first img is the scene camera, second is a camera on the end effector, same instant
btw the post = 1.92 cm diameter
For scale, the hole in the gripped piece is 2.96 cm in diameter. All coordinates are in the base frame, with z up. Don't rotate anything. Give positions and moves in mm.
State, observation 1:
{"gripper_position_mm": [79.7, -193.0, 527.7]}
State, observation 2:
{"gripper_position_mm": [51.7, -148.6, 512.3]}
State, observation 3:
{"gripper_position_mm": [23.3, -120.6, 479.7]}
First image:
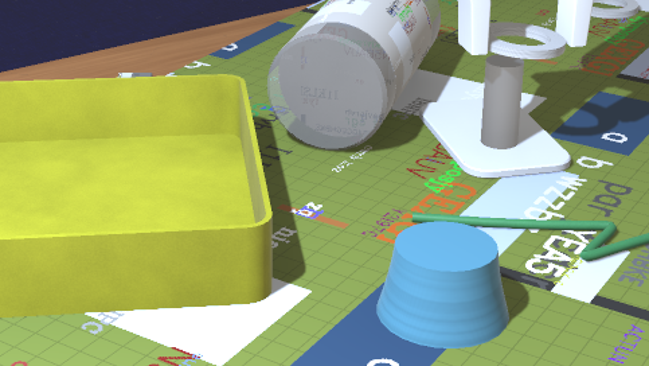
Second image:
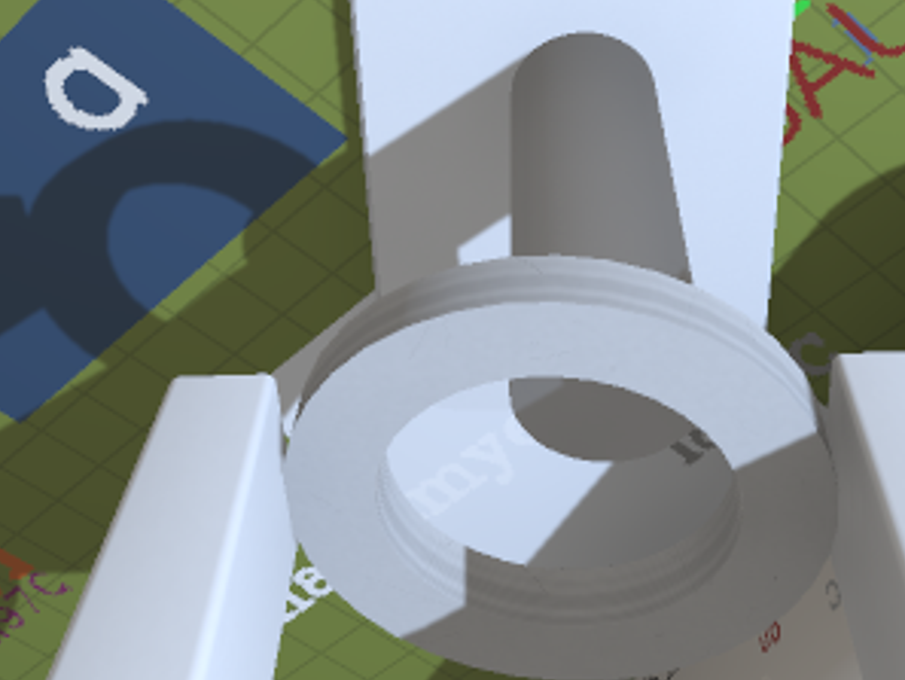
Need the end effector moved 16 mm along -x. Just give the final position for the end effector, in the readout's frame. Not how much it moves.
[7.3, -120.6, 479.7]
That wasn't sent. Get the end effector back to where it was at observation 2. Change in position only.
[28.4, -28.0, 32.6]
